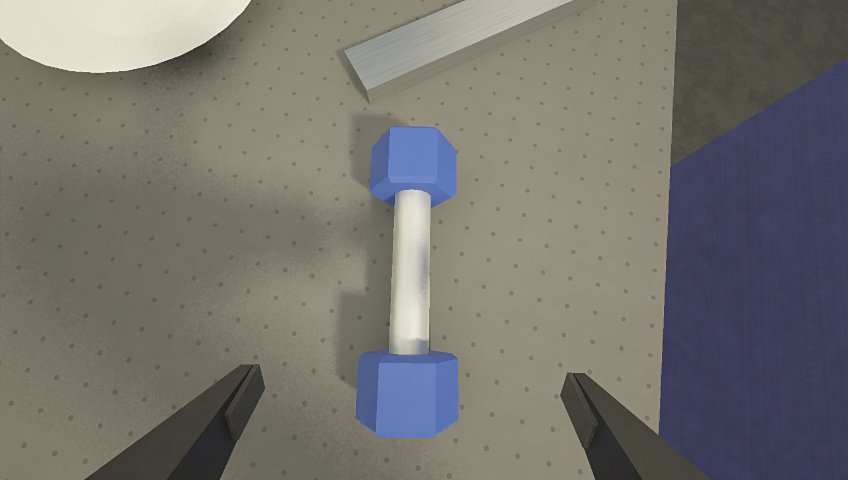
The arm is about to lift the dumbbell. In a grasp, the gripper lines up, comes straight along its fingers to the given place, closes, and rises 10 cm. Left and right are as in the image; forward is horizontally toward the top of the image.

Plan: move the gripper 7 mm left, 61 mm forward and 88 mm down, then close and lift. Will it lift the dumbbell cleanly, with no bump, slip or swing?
Yes

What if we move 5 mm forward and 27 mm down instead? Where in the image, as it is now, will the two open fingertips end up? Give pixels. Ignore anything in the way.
(292, 353) and (535, 360)

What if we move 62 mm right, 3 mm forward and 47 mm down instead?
(431, 353) and (643, 359)

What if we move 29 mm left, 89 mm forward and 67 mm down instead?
(281, 205) and (455, 211)

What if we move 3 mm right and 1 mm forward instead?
(272, 372) and (571, 380)
